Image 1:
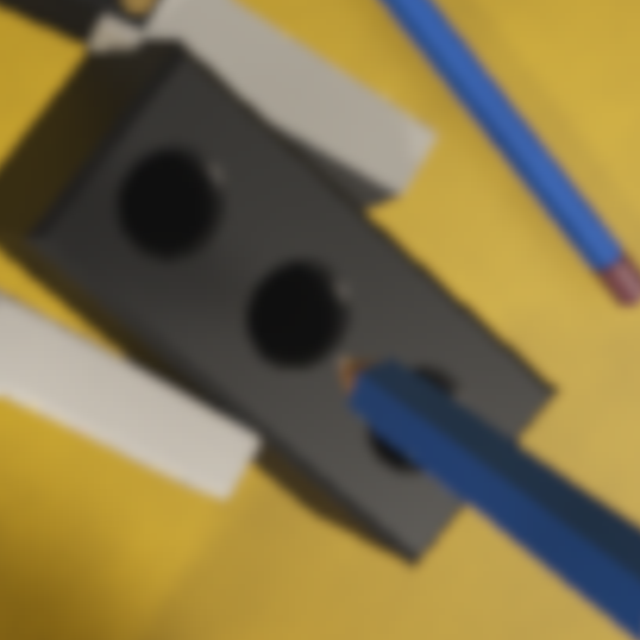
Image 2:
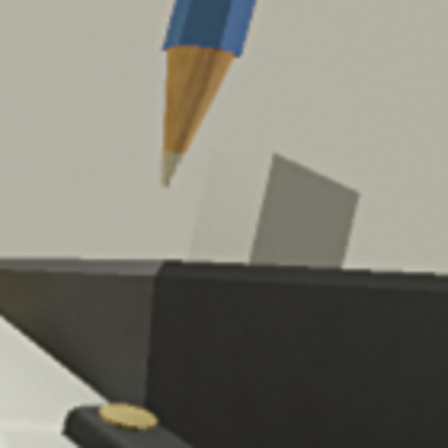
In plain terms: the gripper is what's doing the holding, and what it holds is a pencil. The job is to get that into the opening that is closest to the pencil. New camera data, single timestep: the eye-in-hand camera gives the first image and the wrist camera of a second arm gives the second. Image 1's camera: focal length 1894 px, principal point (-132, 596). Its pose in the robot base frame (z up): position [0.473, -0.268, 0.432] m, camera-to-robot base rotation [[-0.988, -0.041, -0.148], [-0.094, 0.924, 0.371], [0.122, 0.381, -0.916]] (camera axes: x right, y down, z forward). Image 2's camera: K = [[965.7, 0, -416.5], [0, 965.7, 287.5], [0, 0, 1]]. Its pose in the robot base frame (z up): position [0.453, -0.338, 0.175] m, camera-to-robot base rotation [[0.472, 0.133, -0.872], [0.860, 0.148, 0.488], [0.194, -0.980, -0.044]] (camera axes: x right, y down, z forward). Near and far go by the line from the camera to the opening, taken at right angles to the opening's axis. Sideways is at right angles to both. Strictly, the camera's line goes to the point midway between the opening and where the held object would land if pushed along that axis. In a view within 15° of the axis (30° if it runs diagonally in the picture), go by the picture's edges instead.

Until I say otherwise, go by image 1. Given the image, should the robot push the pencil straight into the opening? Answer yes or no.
No. Tilt the pencil's tail end 6 degrees up in the image and 7 degrees farther from the camera, pivoting on its leading end. Shift the pencil 4 mm up in the image and 3 mm closer to the camera. Then push it straight in.

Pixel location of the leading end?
(341, 362)

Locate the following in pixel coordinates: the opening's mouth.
(298, 314)

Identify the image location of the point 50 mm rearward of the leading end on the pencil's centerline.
(475, 462)

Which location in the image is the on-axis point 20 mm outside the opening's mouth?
(363, 334)

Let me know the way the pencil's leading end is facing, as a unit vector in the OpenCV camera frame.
[-0.05, -0.33, 0.94]

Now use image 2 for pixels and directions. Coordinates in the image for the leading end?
(164, 187)

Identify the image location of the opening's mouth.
(153, 264)

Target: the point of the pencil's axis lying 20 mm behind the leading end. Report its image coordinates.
(205, 36)

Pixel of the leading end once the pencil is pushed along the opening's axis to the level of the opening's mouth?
(158, 264)

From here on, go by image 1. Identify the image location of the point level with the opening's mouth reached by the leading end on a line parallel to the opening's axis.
(308, 350)

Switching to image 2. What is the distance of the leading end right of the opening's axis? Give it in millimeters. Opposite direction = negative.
1
